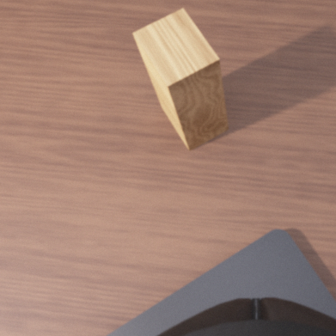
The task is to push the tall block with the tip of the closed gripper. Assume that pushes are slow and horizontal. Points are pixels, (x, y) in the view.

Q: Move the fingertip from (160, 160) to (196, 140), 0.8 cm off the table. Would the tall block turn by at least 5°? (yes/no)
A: yes
